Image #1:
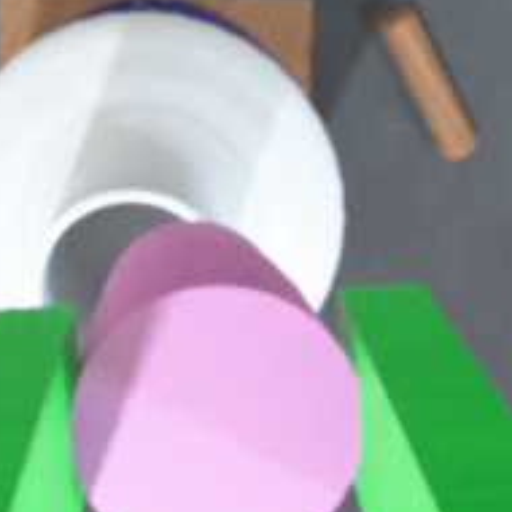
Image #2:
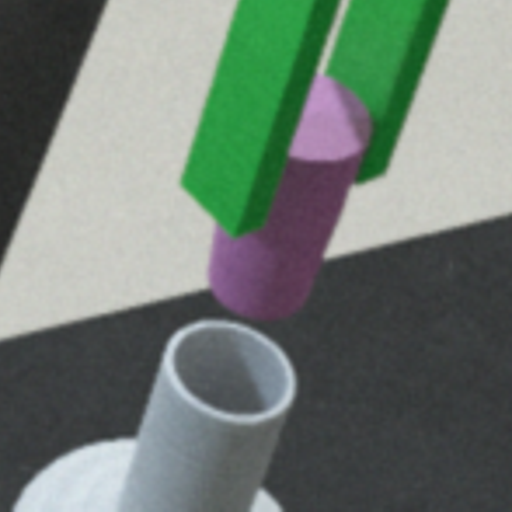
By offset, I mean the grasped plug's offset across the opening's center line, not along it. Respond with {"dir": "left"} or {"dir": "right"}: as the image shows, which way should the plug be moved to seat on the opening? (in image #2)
{"dir": "right"}
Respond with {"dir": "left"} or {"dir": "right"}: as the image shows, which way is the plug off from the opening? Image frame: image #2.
{"dir": "left"}
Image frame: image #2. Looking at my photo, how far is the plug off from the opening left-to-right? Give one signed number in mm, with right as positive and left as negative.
-0.8 mm
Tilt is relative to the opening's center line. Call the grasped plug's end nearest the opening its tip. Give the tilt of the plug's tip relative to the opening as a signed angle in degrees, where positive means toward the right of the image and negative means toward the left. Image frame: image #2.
+2.2°
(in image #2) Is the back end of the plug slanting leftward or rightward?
It slants leftward.
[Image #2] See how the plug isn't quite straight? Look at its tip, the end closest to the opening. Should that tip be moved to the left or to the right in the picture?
Left
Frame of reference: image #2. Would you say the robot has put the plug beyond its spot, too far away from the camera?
No
